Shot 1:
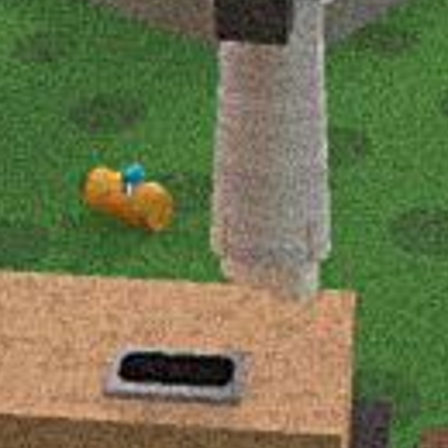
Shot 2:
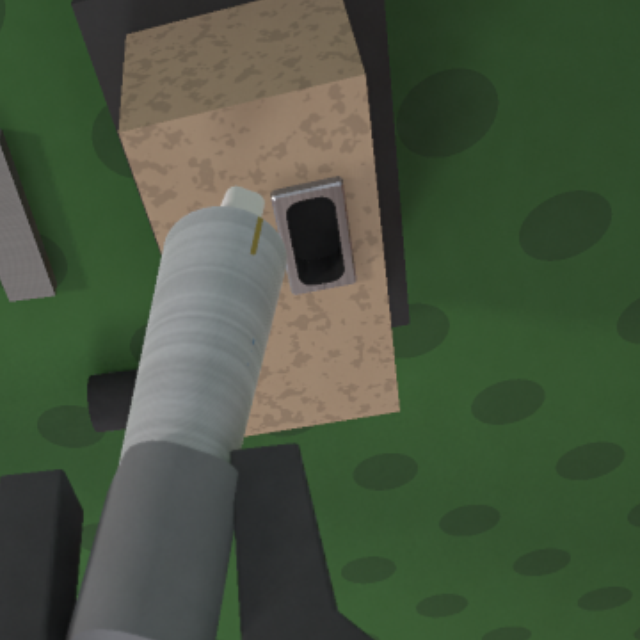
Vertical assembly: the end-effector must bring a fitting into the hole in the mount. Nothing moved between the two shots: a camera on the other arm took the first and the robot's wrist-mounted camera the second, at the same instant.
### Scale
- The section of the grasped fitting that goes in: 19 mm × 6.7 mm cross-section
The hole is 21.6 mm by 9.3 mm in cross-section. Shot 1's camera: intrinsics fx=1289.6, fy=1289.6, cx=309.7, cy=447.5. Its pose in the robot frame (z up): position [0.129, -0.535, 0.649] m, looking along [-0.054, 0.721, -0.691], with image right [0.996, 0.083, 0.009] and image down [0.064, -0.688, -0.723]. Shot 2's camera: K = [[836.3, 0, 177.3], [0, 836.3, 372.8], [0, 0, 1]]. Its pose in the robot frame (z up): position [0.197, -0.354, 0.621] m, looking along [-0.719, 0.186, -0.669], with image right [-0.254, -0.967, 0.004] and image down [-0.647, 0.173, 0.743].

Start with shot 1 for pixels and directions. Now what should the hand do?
Tilt the fitting's tail end 11° toward the viewer, pivoting on its tip. Twist it 31° anticlockwise, as seen from its tail end. Shift the fitting 18.1 mm to the left and 11.1 mm toward the viewer. Then push it straight in.
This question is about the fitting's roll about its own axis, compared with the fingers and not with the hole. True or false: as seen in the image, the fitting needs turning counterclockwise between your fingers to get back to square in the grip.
True
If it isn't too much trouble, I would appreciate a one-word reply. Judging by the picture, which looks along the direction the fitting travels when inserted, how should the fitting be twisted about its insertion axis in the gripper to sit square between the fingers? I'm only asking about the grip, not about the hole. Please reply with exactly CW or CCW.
CCW
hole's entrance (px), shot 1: x=176, y=369
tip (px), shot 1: x=269, y=284
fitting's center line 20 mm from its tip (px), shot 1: x=270, y=182
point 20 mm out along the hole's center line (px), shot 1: x=169, y=282
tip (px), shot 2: x=231, y=227
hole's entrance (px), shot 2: x=316, y=243
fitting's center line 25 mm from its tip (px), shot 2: x=207, y=332
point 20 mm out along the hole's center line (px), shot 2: x=329, y=315
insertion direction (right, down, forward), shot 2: [0.00, -0.74, 0.67]
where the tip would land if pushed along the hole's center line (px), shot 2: x=228, y=192
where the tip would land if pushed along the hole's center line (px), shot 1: x=270, y=328
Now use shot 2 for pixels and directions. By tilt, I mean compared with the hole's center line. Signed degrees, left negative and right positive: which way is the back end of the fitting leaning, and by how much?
-12°
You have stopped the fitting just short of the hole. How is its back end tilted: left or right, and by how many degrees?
Left, 12°
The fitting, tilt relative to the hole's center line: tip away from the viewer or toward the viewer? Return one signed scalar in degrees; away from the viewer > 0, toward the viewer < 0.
-1
